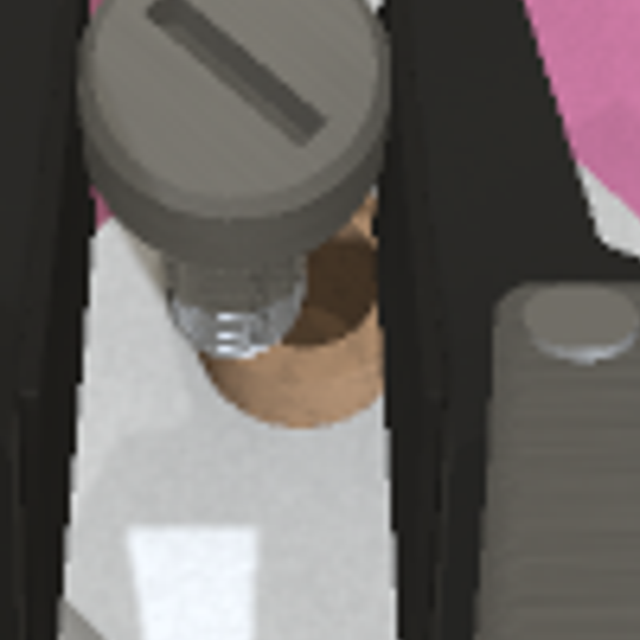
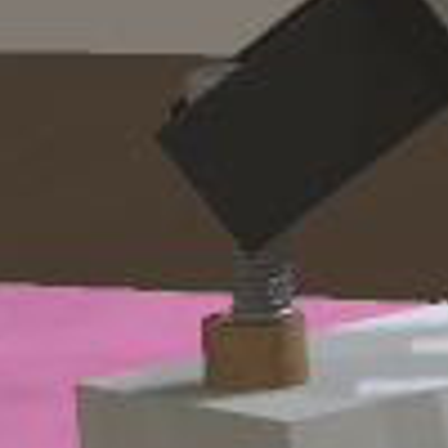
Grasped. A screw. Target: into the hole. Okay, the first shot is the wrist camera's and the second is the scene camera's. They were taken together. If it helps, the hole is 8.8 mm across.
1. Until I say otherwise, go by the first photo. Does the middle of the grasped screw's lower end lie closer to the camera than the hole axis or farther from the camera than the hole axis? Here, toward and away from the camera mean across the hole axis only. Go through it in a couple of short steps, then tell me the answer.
The first photo: lower end at [233, 295], hole at [305, 277]
The second photo: lower end at [263, 314], hole at [253, 317]
Let g be the gap along the axis, d the offset away from the first photo's camera, and s the offset to the right in the first photo
s ≈ -4.1 mm
In the first photo it looks -1.3 mm out along the axis: 0.37 g + 0.93 d + 0.03 s = -1.3
In the second photo it looks 0.3 mm out along the axis: 0.98 g + 0.02 d + 0.18 s = 0.3
Solving: g = 1.1 mm, d = -1.7 mm
Final answer: Closer

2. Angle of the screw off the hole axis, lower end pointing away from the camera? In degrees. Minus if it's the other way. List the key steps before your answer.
Lower end at [233, 295]
30 mm back along its center line: [234, 67]
If it were straight, that would be at [234, 67]
The difference has a component of 0.0 px closer to the camera
At about 18.83 px/mm, that's 0.0 / 18.83 = 0.0 mm
Its upper end leans asin(0.0 / 30) = 0° that way
Final answer: 0

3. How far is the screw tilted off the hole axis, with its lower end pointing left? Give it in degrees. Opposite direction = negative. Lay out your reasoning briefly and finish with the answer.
Lower end at [233, 295]
30 mm back along its center line: [234, 67]
If it were straight, that would be at [234, 67]
The difference has a component of 0.0 px left
At about 20.93 px/mm, that's 0.0 / 20.93 = 0.0 mm
Its upper end leans asin(0.0 / 30) = 0° that way
Final answer: 0
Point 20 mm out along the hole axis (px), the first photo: [314, 133]
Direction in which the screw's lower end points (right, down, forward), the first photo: [0.09, 0.55, 0.83]
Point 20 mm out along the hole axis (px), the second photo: [243, 156]
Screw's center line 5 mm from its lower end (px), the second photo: [260, 273]
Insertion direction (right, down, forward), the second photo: [0.05, 0.98, 0.21]
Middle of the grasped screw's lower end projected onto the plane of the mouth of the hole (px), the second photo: [263, 323]
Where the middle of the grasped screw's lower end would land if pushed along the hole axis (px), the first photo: [233, 303]

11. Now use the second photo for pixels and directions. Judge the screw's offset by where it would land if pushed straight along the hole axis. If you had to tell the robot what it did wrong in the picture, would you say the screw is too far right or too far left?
I'd say it's too far right.
